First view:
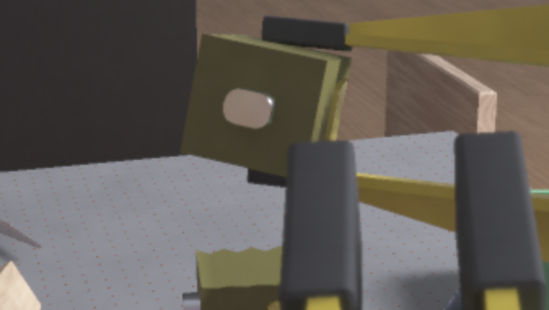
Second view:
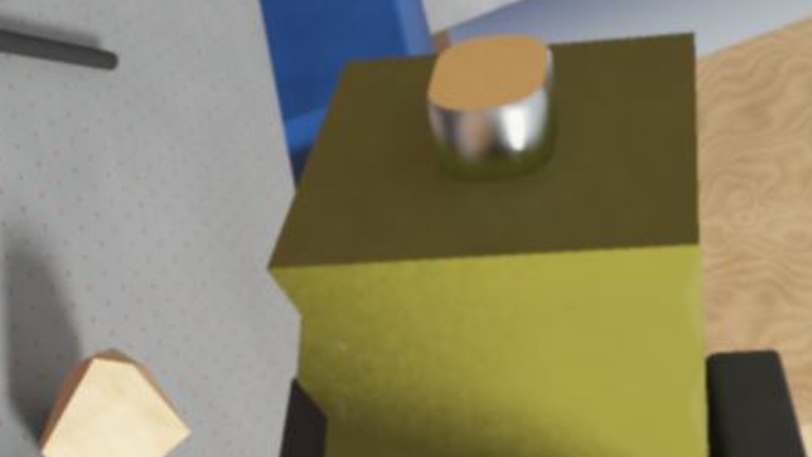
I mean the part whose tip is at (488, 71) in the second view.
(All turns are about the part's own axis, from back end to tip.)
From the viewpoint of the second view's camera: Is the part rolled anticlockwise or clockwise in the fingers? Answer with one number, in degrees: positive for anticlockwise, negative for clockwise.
-6
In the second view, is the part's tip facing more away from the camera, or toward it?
toward
